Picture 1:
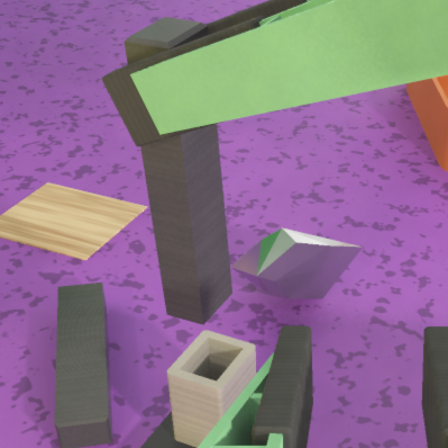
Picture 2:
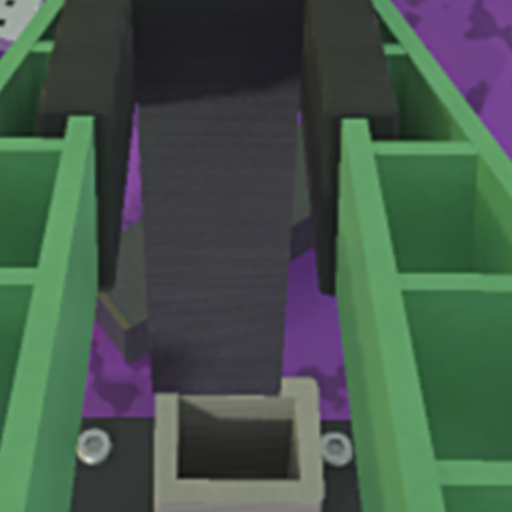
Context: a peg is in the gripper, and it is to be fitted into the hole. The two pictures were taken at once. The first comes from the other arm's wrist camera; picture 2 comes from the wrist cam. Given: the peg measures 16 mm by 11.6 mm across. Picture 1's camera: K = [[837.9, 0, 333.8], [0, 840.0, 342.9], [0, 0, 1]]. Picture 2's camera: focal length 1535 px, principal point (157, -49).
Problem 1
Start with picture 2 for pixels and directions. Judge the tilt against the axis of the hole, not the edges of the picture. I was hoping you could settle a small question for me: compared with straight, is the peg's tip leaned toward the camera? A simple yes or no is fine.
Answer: Yes

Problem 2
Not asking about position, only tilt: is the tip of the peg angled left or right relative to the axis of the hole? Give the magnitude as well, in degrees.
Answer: 1 degree right
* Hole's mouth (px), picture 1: (212, 358)
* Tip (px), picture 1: (200, 306)
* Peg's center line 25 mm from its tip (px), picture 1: (190, 228)
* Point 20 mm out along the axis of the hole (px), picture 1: (208, 303)
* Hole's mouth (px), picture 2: (237, 437)
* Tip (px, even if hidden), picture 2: (216, 358)
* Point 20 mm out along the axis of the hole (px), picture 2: (242, 365)
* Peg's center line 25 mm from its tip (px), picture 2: (216, 245)
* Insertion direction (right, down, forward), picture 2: [0.01, 0.69, 0.73]
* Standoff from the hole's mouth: 0.0212 m
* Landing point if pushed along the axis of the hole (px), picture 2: (213, 434)
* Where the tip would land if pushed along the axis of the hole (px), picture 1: (205, 364)
